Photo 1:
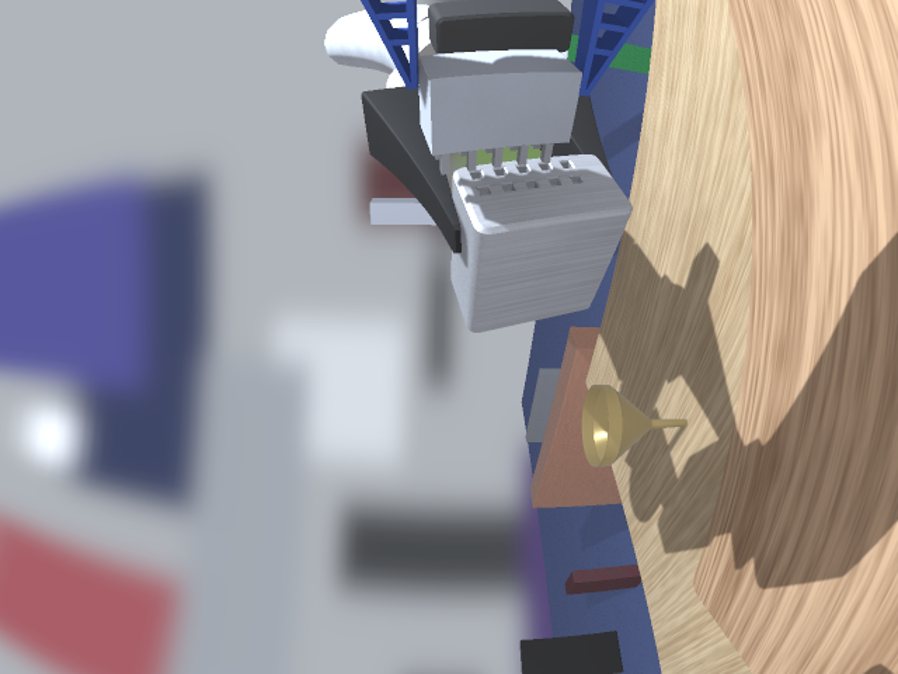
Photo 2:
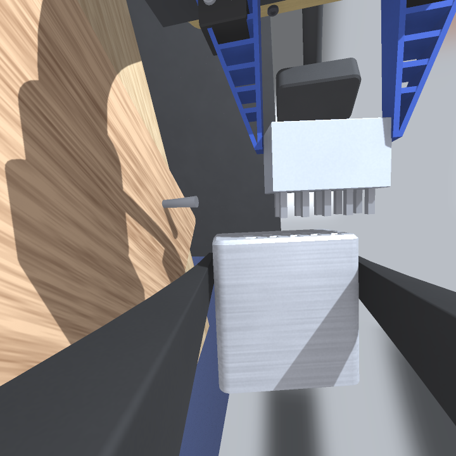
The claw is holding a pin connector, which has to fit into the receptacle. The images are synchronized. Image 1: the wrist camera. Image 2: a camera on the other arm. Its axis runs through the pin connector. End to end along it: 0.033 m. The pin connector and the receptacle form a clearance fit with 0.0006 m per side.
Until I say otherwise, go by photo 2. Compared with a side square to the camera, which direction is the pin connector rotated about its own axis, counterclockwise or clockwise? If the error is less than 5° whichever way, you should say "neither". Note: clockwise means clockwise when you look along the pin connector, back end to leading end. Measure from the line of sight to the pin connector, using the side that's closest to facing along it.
counterclockwise

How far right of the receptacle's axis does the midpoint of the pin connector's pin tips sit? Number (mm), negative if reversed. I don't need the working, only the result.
+12

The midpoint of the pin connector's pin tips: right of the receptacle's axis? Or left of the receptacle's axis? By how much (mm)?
right, 12 mm

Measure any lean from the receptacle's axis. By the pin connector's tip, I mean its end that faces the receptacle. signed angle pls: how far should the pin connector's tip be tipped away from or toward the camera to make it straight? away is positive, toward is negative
-2°

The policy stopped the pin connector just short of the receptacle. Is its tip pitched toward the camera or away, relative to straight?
Its tip is pitched away from the camera.

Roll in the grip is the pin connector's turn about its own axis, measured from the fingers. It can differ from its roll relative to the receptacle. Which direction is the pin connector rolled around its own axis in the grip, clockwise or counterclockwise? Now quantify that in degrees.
counterclockwise, 13°

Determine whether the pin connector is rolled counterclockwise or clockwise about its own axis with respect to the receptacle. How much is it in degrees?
clockwise, 1°

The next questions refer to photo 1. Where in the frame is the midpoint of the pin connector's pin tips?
(492,158)

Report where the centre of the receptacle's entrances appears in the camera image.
(528,175)

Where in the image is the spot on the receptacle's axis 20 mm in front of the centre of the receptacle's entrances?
(536,124)

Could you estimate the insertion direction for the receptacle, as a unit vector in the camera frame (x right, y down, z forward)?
[-0.01, 0.50, 0.86]

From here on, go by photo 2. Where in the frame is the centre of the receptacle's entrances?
(290,234)

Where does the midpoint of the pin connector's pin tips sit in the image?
(322,215)

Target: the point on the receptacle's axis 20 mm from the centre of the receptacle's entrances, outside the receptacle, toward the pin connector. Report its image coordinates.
(288,183)

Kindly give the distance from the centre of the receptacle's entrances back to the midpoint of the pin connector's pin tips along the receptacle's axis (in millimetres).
7 mm

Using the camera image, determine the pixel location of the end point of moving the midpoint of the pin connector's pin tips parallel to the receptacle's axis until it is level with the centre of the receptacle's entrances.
(322,233)

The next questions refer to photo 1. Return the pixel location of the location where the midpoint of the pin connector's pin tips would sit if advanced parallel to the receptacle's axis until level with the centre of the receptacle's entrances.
(490,175)

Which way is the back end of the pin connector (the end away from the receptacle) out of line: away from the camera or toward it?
Away from the camera

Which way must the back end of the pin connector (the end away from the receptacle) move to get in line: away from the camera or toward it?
Toward it

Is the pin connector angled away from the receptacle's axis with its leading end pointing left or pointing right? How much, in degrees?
right, 1°

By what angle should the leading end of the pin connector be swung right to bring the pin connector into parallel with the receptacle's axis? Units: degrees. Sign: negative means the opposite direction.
-1
